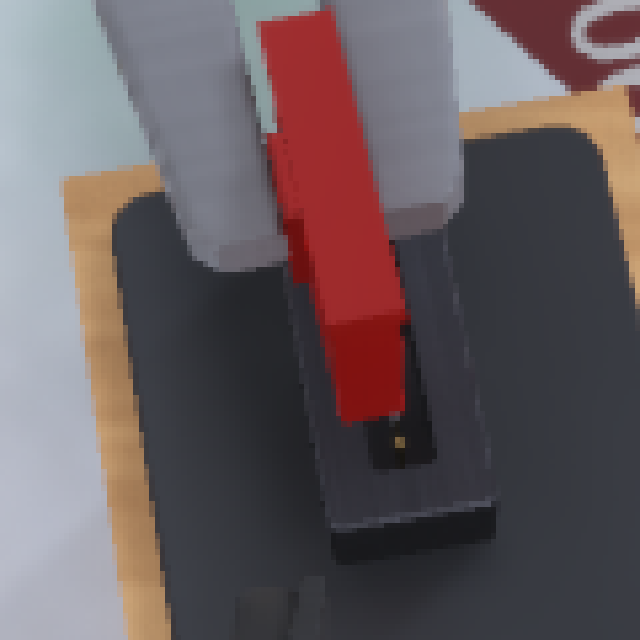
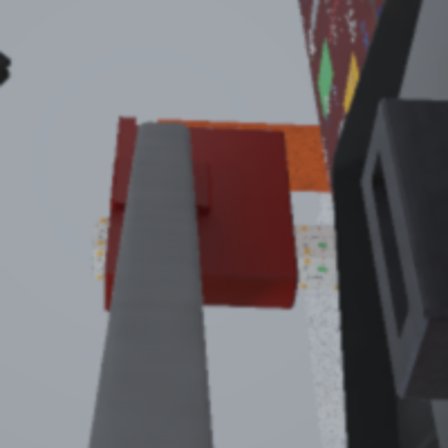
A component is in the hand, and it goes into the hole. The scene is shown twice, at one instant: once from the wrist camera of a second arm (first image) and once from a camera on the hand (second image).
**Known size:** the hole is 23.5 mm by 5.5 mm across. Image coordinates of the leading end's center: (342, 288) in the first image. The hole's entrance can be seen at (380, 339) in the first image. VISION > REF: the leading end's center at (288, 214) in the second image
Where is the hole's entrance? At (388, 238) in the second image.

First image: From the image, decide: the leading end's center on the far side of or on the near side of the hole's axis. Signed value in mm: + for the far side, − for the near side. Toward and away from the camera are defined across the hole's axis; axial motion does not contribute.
-0.6
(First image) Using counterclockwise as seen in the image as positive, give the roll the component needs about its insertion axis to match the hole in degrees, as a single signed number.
-2
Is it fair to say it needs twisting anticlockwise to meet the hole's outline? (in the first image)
No
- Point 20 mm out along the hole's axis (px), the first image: (372, 220)
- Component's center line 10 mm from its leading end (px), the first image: (336, 224)
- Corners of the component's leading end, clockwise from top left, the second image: (284, 128), (300, 277), (294, 311), (279, 162)
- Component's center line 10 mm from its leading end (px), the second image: (194, 210)
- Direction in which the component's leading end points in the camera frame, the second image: [1.00, 0.04, -0.01]
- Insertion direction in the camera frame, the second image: [1.00, 0.04, -0.01]
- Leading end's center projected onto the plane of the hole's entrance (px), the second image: (392, 218)
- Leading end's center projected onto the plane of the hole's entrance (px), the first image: (349, 349)
